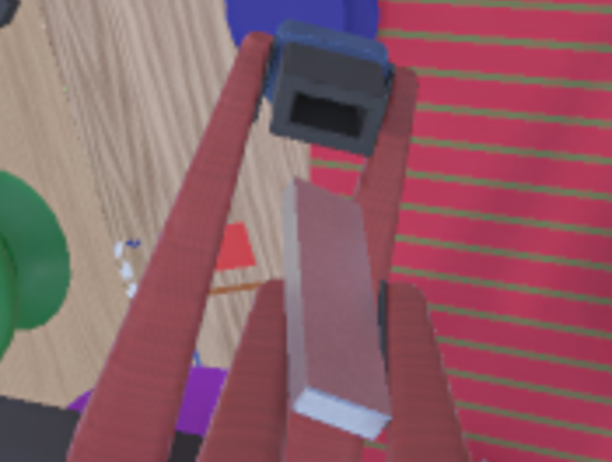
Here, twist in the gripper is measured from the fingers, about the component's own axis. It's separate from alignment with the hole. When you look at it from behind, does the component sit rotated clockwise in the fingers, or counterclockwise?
clockwise
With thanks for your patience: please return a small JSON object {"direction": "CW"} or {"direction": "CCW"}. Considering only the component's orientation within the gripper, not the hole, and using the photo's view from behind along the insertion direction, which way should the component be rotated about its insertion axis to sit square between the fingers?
{"direction": "CCW"}
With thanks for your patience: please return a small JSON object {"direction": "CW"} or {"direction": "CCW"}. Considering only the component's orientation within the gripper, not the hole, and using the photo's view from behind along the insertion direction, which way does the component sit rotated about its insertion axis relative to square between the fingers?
{"direction": "CW"}
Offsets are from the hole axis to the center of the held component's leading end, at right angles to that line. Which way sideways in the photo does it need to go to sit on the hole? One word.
right
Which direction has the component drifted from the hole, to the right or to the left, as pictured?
It has drifted to the left.
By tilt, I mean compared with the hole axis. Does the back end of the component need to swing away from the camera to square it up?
No
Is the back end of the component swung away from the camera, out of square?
Yes
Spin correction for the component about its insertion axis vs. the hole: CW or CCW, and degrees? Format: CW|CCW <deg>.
CCW 15
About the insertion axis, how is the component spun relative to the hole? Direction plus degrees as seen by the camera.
CW 15°
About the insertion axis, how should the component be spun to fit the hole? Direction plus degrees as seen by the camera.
CCW 15°
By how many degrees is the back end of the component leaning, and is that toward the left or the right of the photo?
2°, toward the right.
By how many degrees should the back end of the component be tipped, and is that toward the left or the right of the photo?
2°, toward the left.
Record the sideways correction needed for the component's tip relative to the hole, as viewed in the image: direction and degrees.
Right, 2°
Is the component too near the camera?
No
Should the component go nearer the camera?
Yes
